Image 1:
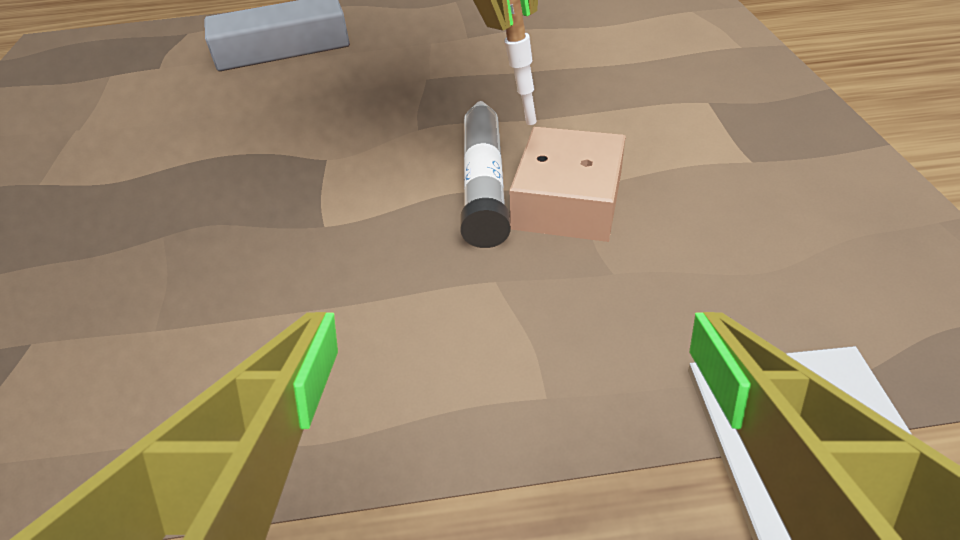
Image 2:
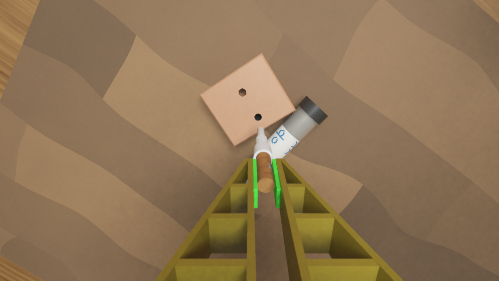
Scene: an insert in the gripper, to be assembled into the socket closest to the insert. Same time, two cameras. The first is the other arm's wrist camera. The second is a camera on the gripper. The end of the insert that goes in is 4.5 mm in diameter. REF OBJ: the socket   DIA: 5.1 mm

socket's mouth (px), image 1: (542, 158)
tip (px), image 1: (531, 122)
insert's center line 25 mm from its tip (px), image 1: (521, 68)
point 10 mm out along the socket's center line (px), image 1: (542, 139)
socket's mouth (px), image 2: (258, 117)
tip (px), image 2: (260, 129)
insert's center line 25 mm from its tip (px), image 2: (262, 147)
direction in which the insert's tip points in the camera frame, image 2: [0.00, -0.42, 0.91]
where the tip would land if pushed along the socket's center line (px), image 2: (261, 123)
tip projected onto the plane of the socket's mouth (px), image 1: (531, 157)
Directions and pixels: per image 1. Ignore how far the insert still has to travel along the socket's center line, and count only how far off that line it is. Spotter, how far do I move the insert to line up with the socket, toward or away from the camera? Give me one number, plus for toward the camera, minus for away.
+1 mm
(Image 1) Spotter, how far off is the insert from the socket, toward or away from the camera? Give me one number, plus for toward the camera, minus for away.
-1 mm
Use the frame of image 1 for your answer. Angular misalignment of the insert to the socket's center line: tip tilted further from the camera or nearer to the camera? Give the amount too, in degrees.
2° nearer
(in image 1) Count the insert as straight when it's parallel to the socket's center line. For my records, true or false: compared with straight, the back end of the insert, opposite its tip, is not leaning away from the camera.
False
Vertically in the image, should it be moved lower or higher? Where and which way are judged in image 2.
Higher
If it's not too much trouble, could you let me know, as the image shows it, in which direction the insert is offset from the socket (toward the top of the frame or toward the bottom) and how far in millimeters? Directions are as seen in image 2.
Toward the bottom of the frame, 4 mm
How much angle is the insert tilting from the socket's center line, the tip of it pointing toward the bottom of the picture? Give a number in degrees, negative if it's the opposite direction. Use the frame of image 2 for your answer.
-8
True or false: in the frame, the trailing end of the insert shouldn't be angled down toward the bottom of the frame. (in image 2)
True
